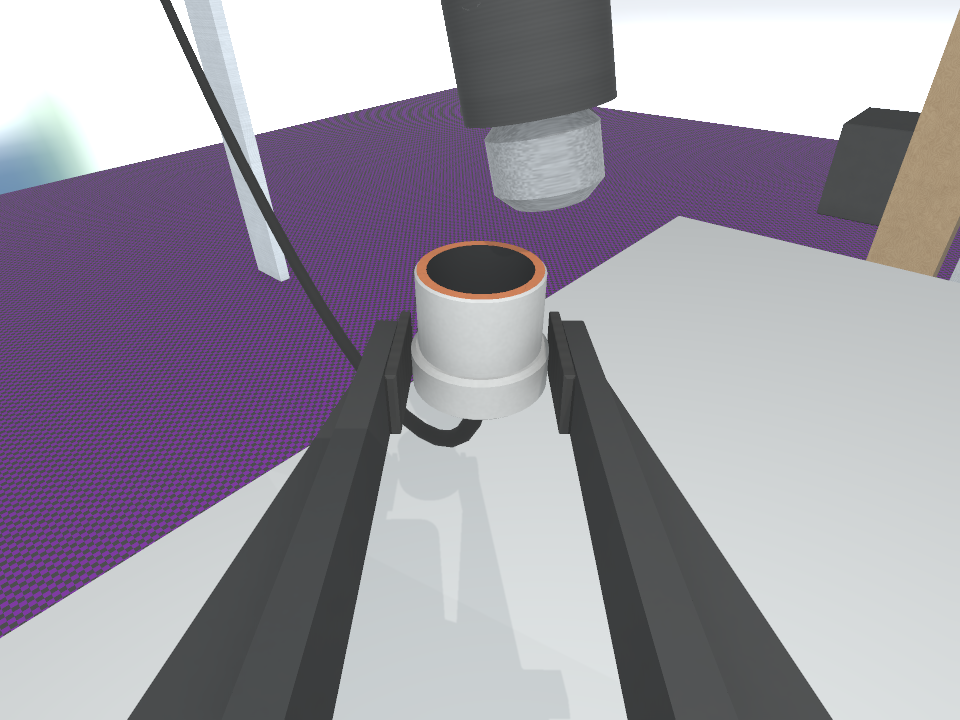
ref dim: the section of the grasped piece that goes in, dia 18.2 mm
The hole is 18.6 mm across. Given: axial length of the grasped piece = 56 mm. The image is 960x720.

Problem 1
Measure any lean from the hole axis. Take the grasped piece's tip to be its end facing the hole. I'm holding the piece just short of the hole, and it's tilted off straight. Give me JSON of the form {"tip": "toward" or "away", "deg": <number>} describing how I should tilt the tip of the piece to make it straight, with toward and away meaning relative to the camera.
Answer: {"tip": "away", "deg": 6}

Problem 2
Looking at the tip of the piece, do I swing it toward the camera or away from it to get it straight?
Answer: Away

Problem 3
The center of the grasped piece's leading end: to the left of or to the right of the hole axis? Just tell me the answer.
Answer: Right

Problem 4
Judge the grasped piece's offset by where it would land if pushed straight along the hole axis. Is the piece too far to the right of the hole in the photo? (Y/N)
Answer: Y

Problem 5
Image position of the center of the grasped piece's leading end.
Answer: (550, 199)

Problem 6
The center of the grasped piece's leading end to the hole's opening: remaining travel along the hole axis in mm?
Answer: 10.6 mm

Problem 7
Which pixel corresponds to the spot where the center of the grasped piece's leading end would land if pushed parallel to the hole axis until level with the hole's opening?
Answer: (546, 258)

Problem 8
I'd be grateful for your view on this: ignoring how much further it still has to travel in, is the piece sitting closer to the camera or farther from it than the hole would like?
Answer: farther

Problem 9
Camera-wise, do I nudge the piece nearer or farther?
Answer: nearer

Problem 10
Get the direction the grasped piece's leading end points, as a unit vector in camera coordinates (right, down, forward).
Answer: [0.19, 0.86, 0.47]

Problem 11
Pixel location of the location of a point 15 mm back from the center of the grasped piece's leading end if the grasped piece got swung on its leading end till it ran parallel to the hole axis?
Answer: (558, 103)

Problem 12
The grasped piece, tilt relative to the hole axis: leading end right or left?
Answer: Right

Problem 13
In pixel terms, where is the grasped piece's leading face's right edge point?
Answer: (589, 193)

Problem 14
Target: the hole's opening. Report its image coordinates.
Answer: (480, 267)

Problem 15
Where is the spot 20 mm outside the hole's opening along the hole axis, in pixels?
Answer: (481, 147)
